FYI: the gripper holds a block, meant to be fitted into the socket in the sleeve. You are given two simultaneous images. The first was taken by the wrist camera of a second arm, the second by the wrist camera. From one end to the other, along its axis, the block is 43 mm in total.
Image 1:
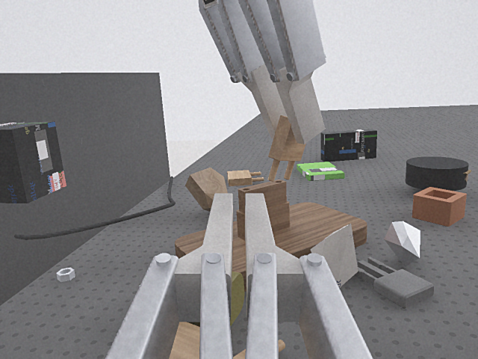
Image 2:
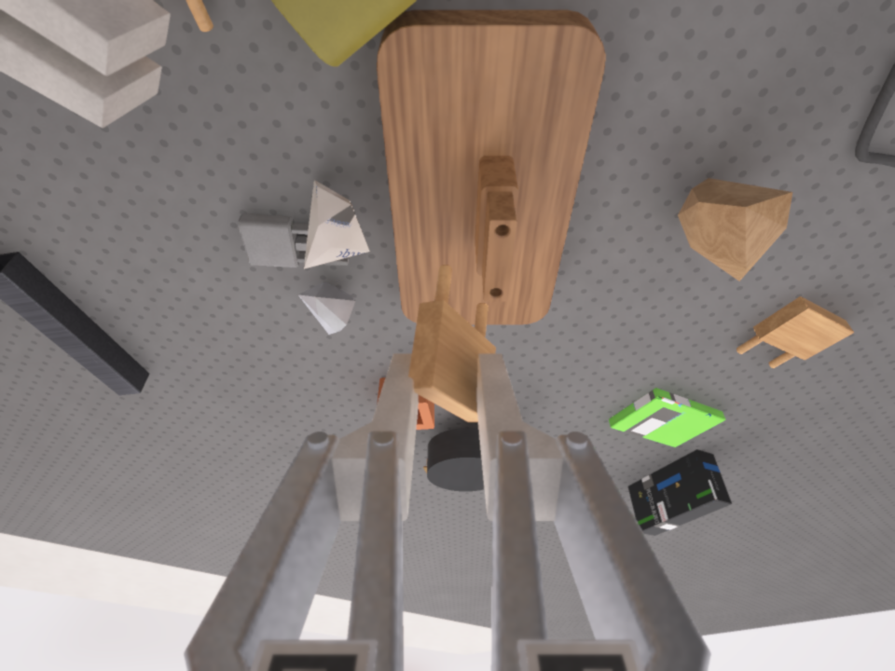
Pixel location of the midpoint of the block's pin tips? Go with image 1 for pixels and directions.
(278, 179)

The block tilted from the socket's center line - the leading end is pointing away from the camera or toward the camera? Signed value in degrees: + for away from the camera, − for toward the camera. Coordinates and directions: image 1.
-5

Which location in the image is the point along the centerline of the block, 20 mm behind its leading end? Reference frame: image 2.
(459, 340)

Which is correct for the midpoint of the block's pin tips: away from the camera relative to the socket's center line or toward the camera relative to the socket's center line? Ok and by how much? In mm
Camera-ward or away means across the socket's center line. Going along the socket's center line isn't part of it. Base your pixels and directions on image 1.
Toward, 6 mm

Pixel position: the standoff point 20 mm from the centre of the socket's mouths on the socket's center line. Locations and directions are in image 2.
(503, 306)

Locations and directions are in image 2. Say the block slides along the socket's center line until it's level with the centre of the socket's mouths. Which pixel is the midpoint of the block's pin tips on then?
(465, 276)

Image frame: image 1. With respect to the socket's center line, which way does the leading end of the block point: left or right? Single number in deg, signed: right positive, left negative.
-18

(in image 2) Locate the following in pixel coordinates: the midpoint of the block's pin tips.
(465, 286)

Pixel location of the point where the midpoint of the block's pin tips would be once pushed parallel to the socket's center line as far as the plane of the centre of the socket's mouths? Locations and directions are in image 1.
(279, 187)

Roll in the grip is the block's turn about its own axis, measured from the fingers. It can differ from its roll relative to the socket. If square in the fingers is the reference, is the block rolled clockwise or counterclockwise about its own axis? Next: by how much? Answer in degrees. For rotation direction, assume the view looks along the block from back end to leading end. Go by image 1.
Counterclockwise, 29 degrees

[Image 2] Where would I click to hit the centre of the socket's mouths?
(498, 264)

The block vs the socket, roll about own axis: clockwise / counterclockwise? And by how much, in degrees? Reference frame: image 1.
Counterclockwise, 28 degrees

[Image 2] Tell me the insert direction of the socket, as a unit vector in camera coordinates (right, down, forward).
[0.00, -0.76, 0.64]

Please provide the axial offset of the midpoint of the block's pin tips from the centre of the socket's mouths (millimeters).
5 mm

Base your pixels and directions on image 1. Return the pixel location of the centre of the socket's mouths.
(262, 185)

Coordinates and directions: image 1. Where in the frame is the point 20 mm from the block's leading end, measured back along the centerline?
(287, 152)

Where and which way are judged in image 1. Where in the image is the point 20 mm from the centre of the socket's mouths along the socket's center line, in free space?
(261, 157)

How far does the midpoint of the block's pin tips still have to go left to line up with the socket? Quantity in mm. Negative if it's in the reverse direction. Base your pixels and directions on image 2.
-12
